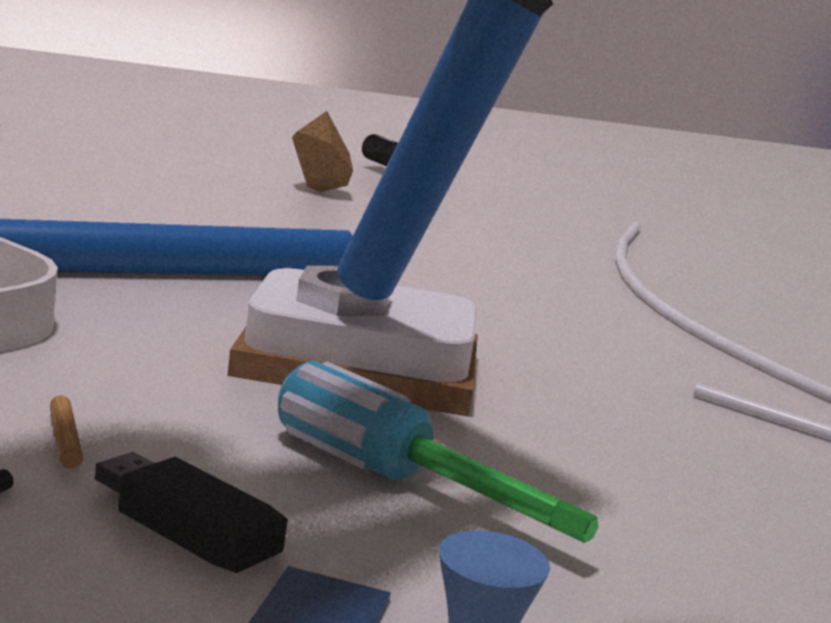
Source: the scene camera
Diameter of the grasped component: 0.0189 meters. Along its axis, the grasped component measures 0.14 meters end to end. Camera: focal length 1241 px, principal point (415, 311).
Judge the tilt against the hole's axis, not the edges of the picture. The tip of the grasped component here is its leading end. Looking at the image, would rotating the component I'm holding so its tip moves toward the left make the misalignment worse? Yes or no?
Yes
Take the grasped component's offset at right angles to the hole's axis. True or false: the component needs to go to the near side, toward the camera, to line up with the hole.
False
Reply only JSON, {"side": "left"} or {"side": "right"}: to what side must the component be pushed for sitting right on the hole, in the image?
{"side": "left"}
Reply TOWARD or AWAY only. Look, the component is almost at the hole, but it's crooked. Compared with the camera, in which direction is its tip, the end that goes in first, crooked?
AWAY
